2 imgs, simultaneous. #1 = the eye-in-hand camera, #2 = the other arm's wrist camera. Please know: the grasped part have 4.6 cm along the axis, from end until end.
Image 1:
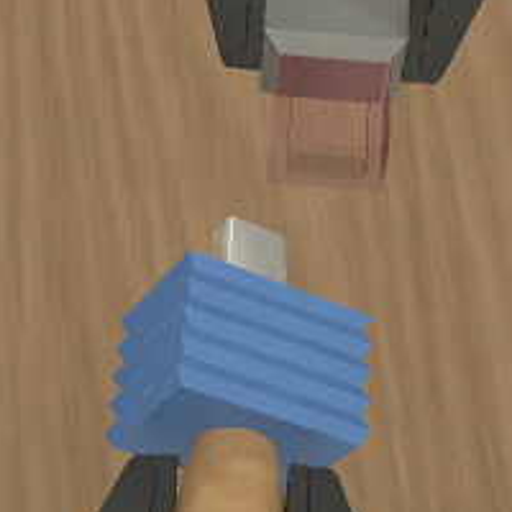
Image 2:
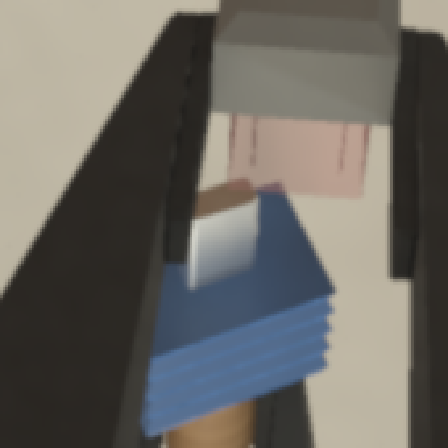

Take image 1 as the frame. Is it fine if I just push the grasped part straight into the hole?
No. Swing the grasped part's rear end 5.0° away from the camera, pivoting on its tip. Twist it 27.0° counterclockwise, as seen from its rear end. Move the grasped part 7 mm right. Then push it straight in.
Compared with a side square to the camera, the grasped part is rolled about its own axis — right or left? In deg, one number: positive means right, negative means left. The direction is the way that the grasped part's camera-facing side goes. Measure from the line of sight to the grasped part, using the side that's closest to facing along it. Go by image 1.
27.1
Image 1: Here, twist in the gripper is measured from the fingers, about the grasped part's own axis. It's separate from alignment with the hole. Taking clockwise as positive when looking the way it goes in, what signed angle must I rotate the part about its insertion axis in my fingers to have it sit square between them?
-27.0°
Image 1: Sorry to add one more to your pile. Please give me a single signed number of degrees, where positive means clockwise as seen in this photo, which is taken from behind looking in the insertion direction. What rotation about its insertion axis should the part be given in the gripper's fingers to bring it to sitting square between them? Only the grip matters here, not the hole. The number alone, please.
-27.0
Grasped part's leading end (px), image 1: (251, 234)
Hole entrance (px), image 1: (326, 166)
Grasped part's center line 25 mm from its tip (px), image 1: (233, 461)
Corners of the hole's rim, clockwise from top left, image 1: (287, 151), (368, 158), (364, 181), (285, 174)
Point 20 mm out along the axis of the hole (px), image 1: (317, 342)
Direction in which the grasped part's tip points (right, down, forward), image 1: [0.04, -0.77, 0.64]
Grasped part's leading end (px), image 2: (219, 198)
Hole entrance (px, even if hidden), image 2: (297, 156)
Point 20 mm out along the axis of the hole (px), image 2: (287, 276)
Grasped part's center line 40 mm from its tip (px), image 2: (209, 440)
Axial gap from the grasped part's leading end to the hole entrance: 8 mm
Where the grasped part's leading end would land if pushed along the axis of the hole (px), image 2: (221, 145)
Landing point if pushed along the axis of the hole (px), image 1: (257, 163)
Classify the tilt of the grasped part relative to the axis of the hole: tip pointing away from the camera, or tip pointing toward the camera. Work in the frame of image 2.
Away
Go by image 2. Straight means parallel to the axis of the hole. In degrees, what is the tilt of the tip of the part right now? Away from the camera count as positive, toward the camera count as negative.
+5.0°
